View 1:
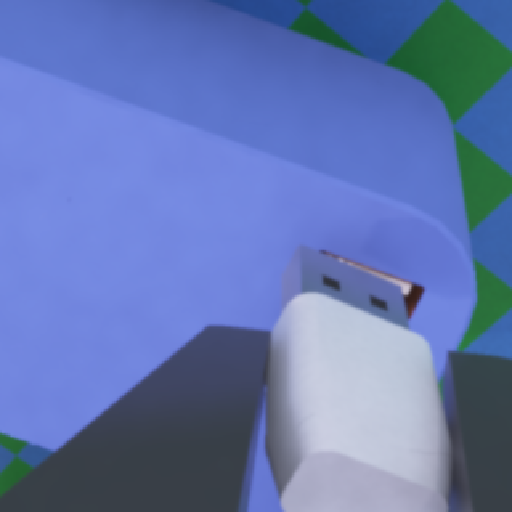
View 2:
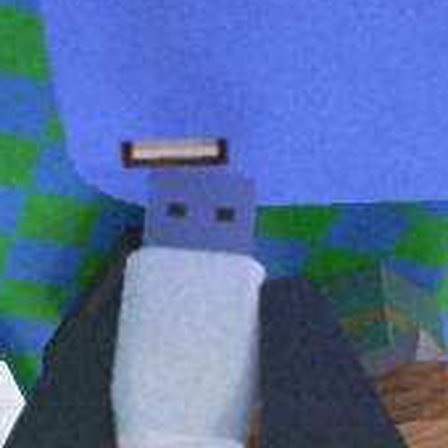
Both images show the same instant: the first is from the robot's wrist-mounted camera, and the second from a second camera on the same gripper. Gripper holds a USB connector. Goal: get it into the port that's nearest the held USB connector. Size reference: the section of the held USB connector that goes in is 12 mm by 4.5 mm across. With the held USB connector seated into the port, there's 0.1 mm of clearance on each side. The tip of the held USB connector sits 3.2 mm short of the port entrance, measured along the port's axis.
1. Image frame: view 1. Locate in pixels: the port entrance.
[364, 285]
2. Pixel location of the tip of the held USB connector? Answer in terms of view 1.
[341, 280]
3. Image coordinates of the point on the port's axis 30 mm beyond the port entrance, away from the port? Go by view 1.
[360, 476]
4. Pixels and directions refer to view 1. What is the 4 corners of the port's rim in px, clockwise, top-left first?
[319, 248], [426, 287], [409, 321], [304, 283]
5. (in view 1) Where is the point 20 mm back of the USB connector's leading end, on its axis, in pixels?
[353, 399]
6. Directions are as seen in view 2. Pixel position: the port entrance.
[174, 153]
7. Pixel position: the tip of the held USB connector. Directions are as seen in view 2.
[202, 183]
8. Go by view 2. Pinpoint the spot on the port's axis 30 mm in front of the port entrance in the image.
[174, 383]
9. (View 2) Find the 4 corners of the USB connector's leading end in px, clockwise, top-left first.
[150, 165], [257, 175], [253, 199], [149, 189]
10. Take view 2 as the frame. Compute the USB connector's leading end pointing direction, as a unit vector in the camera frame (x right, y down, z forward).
[0.07, -0.86, 0.50]
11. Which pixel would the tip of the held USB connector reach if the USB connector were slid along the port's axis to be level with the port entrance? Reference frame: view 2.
[202, 160]
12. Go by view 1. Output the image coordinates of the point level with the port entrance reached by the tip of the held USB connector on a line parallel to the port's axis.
[342, 265]
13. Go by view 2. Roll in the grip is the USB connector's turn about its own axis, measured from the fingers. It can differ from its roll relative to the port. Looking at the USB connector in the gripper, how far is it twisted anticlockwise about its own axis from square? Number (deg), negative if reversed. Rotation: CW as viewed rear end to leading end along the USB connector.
-22
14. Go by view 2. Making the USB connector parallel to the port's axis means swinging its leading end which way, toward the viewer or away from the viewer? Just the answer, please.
Away
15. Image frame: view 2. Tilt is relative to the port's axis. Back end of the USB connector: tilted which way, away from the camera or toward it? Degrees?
Away from the camera, 2°
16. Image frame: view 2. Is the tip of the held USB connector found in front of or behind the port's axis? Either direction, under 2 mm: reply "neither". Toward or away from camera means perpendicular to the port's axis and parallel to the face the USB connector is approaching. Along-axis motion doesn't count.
neither
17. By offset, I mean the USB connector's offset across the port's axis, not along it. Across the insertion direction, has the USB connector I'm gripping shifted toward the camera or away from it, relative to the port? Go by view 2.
It has shifted away from the camera.
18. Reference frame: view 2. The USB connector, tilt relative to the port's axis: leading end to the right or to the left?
Right
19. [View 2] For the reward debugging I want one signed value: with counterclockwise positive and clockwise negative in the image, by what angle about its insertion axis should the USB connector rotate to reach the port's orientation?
6°
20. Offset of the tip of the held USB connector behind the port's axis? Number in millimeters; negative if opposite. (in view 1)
-2.4
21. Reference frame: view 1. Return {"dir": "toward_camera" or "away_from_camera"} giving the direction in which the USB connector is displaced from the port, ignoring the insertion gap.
{"dir": "toward_camera"}
